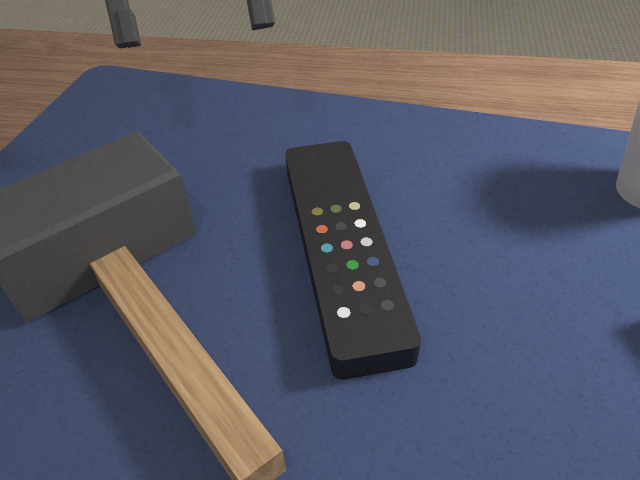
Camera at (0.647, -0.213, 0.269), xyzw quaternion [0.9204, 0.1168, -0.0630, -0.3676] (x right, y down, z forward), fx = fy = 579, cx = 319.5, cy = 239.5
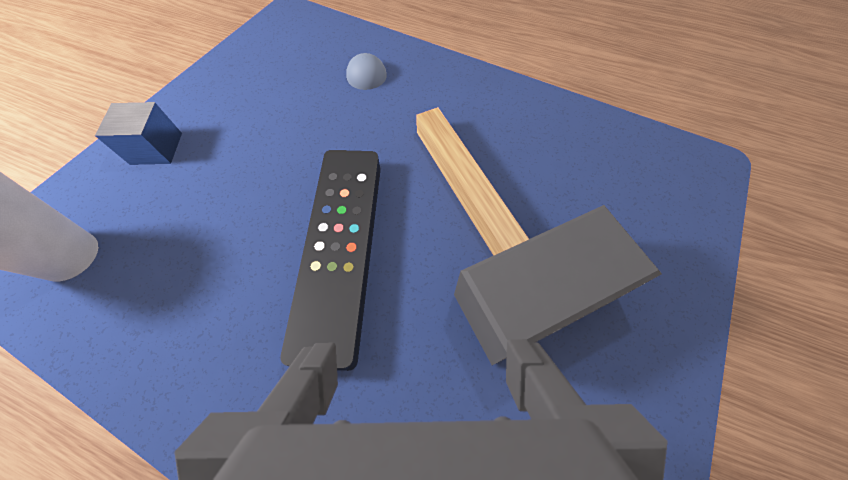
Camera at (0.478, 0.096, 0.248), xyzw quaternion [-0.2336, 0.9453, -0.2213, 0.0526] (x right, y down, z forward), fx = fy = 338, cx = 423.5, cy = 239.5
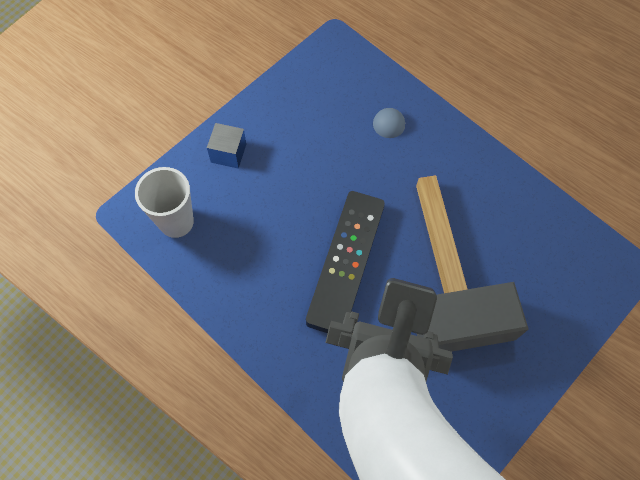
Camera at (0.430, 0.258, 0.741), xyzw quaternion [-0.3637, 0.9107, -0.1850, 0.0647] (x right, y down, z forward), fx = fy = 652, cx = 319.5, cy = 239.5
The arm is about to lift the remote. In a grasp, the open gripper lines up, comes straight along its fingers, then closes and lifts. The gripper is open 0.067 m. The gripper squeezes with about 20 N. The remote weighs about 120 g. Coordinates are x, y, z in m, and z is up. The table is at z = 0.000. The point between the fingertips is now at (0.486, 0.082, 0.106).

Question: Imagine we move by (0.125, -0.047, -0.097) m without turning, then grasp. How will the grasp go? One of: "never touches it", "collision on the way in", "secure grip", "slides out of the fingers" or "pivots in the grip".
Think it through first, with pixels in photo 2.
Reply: Open fingertips: (265, 243) and (351, 242)
Their height above the table: 0.009 m
Way in: a finger hits the remote at (357, 257).
Answer: collision on the way in

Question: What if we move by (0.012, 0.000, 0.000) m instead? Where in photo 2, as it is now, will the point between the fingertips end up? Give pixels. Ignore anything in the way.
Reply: (396, 348)

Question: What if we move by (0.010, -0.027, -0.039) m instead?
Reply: (428, 315)

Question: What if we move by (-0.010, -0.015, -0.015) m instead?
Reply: (458, 346)

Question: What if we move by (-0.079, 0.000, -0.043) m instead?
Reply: (573, 459)
